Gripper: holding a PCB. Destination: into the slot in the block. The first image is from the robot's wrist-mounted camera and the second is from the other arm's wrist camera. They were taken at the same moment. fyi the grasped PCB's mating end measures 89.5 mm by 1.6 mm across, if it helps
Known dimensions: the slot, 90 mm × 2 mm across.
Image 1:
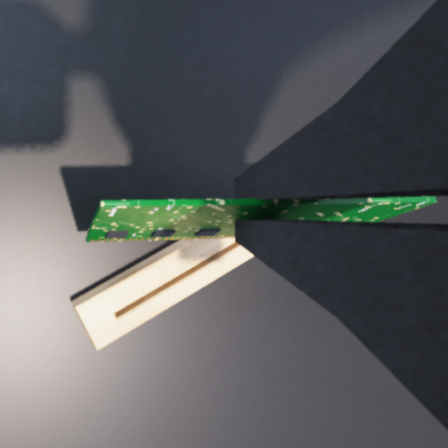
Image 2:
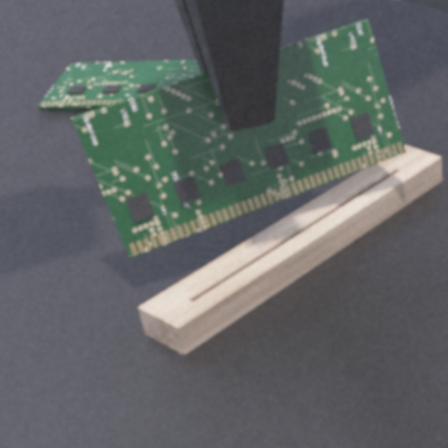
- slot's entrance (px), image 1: (224, 252)
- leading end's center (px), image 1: (218, 236)
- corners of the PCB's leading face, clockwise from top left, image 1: (92, 237), (331, 230), (332, 235), (92, 242)
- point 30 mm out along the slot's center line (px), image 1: (275, 261)
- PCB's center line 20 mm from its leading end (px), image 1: (242, 222)
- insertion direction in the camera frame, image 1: [-0.29, 0.00, 0.96]
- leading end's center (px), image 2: (273, 202)
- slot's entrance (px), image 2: (304, 227)
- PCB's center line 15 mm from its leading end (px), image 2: (257, 156)
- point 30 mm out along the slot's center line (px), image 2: (292, 139)
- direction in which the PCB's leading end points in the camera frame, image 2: [0.24, 0.89, 0.39]
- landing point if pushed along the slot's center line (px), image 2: (277, 223)
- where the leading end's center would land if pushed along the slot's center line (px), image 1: (207, 235)
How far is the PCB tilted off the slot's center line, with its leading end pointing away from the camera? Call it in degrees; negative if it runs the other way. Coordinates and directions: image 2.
-13
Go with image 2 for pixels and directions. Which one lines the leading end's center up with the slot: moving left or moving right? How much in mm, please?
8 mm right
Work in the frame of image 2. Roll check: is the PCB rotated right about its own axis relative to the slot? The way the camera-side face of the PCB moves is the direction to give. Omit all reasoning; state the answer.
no
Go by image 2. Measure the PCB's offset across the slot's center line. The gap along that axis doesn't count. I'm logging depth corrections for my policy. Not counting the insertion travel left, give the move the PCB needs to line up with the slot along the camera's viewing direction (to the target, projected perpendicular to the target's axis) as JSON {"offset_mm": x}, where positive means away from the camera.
{"offset_mm": -4}
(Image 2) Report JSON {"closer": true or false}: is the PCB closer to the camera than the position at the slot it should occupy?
{"closer": false}
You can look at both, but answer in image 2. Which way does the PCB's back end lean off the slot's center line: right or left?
left
